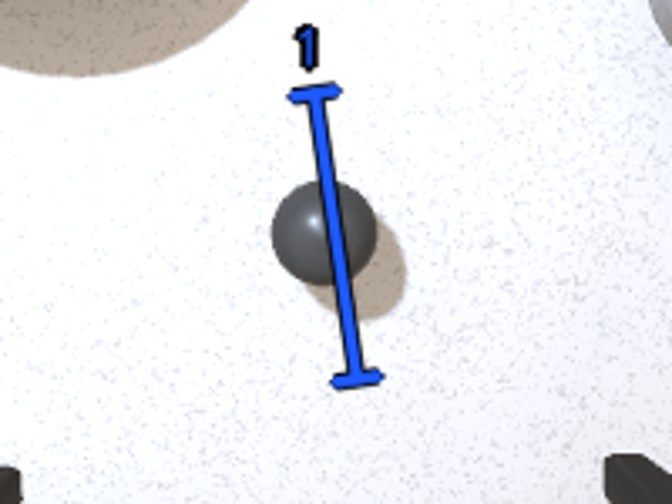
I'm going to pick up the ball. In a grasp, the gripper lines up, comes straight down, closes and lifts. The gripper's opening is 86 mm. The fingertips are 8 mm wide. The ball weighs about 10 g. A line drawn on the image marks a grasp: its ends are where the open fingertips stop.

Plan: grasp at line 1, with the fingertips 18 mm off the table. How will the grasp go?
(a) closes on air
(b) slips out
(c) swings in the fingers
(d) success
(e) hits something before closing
d
